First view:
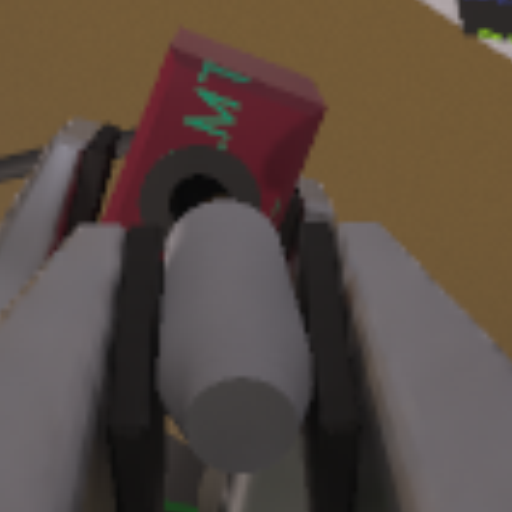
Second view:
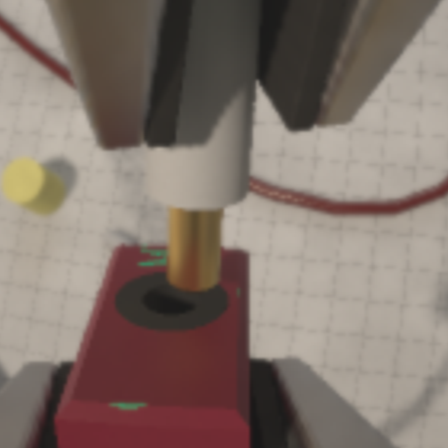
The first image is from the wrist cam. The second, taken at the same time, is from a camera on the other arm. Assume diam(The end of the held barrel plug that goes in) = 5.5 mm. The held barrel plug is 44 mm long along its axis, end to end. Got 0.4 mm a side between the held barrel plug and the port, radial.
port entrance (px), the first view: (200, 204)
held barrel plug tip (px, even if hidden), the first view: (220, 220)
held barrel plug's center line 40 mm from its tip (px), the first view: (237, 395)
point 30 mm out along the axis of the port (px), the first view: (190, 302)
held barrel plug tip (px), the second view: (192, 283)
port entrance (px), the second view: (171, 299)
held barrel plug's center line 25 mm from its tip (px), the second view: (202, 47)
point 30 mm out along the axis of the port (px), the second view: (168, 16)
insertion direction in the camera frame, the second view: [0.00, 0.95, 0.31]
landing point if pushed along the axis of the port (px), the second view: (192, 301)
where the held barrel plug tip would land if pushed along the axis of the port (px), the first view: (220, 215)
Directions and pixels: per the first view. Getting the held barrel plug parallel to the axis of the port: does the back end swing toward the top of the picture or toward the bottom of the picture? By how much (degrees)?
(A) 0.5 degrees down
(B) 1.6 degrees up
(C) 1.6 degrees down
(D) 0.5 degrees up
B
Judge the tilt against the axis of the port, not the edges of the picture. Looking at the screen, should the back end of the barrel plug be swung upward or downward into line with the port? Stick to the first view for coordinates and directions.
upward
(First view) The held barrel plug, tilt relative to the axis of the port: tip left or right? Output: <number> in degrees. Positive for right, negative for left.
-1.7
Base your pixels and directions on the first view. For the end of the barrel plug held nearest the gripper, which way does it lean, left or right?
right
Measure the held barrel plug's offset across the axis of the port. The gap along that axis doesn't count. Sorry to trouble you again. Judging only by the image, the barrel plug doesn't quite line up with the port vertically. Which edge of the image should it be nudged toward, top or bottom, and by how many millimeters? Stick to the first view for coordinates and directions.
Top, 1.1 mm
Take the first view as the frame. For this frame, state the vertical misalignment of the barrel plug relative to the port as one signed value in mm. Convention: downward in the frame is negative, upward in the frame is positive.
-1.1 mm
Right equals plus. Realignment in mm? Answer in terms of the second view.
-2.2 mm
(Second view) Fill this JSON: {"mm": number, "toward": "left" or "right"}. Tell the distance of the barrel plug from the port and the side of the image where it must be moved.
{"mm": 2.2, "toward": "left"}
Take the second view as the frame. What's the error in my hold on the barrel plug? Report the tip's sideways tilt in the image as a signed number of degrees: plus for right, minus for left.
-2.1°
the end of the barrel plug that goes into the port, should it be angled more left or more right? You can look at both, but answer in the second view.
right
